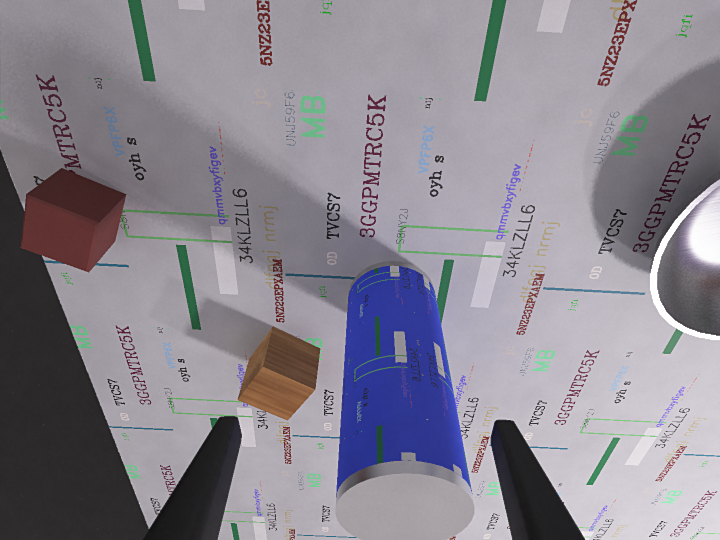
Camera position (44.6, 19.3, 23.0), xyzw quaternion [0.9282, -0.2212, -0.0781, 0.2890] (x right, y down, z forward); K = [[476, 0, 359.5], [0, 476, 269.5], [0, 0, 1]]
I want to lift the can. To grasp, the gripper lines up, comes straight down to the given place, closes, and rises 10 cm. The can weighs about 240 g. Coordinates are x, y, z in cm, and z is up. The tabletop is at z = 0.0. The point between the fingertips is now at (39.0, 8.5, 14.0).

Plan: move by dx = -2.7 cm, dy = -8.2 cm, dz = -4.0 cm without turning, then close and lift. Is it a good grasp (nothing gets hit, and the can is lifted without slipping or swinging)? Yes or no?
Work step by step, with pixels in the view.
Open fingertips: (313, 469) and (474, 471)
Their height above the table: 10.0 cm
Way in: clear.
The fingers overlap it by 3.4 cm from their tips.
They only catch its edge, so the first finger pushes it aside.
Answer: No

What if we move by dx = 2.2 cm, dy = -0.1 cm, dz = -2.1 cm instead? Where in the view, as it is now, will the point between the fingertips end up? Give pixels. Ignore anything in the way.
(428, 356)

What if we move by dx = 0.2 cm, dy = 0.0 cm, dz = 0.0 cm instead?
(370, 427)

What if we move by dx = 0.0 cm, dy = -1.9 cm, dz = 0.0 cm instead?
(392, 461)

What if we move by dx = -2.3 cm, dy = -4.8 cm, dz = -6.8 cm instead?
(368, 378)

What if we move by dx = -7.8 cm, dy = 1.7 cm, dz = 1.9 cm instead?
(102, 523)

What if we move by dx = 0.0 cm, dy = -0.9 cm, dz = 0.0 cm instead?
(378, 445)

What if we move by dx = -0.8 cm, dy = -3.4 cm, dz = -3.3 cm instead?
(385, 412)
